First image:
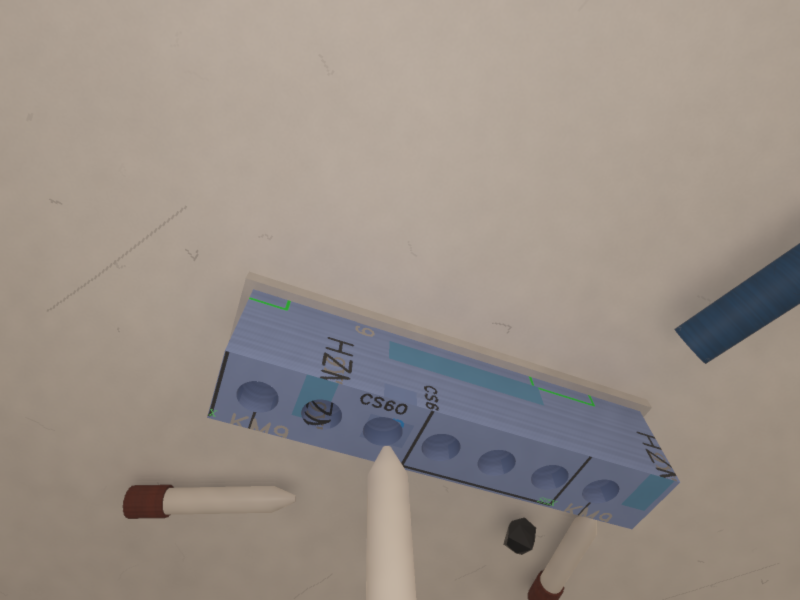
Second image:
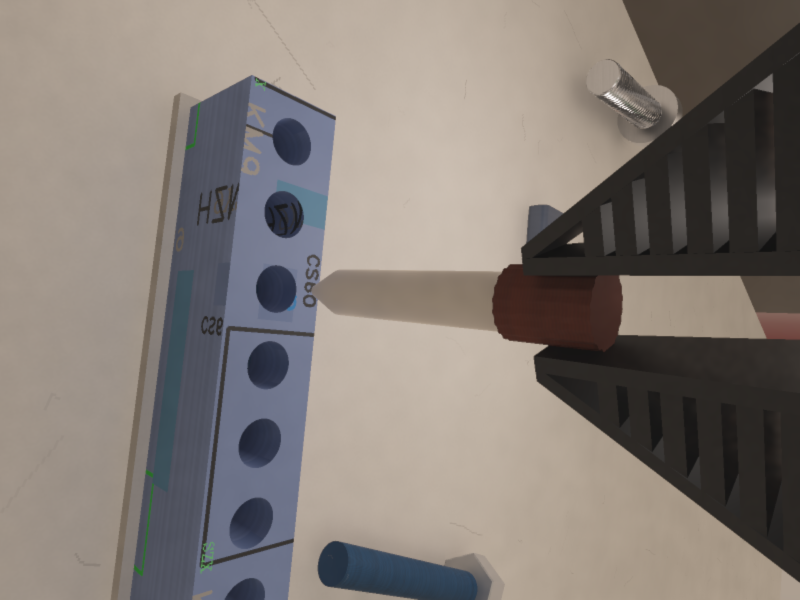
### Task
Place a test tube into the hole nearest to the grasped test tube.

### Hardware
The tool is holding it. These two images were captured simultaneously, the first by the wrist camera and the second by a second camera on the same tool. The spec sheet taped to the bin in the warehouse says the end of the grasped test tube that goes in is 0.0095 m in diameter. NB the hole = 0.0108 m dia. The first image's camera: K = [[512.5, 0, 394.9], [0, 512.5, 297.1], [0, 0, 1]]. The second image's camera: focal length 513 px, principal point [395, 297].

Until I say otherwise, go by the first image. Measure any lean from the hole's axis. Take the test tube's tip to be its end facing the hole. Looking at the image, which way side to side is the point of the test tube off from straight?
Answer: Left

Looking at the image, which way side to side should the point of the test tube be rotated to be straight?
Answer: Right

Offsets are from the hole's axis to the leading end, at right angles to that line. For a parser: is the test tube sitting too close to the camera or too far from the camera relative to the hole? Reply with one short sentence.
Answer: It is too close to the camera.

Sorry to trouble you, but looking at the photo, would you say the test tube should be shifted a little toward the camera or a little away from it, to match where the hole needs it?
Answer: away

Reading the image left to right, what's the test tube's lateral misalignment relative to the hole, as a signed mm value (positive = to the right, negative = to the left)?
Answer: +1.2 mm

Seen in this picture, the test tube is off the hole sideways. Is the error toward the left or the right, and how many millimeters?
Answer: Toward the right, 1.2 mm

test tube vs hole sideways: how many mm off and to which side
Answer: 1.2 mm, right
